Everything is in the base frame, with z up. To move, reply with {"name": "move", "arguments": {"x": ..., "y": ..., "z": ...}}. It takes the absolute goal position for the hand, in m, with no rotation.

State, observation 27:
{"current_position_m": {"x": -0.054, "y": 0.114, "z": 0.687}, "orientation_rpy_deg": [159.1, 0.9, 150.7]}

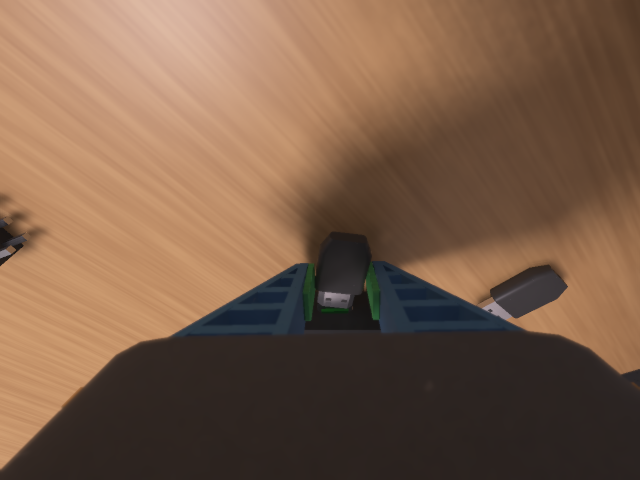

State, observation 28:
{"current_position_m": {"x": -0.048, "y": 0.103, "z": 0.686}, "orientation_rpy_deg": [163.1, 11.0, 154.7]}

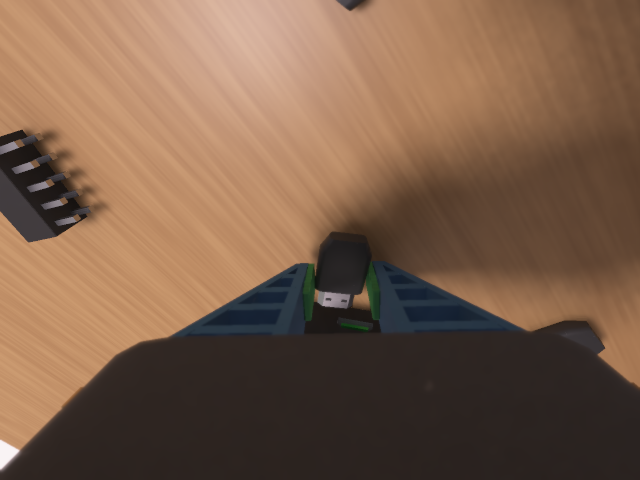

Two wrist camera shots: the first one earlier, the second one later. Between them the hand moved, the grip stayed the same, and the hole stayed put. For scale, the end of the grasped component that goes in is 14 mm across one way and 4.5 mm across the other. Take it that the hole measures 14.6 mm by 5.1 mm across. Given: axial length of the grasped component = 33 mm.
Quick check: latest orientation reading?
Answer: [163.1, 11.0, 154.7]

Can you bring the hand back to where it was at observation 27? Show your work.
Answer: Now at {"x": -0.048, "y": 0.103, "z": 0.686}
Move by {"x": -0.006, "y": 0.011, "z": 0.001}
x: -0.048 - 0.006 = -0.054
y: 0.103 + 0.011 = 0.114
z: 0.686 + 0.001 = 0.687
So: {"name": "move", "arguments": {"x": -0.054, "y": 0.114, "z": 0.687}}
